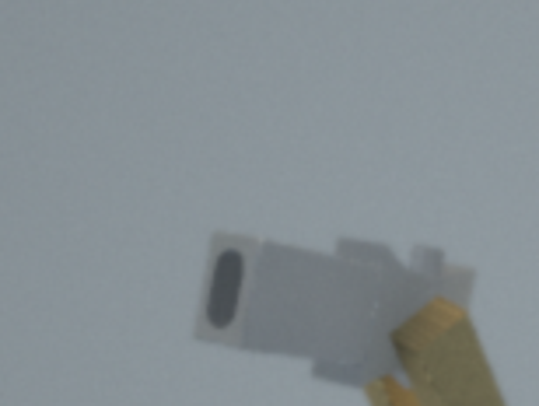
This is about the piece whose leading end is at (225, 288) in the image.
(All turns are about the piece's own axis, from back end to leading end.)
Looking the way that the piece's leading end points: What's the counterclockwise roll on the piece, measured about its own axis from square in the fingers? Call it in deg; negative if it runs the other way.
-13
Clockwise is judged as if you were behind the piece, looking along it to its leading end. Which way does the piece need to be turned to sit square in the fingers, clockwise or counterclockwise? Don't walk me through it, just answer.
Counterclockwise
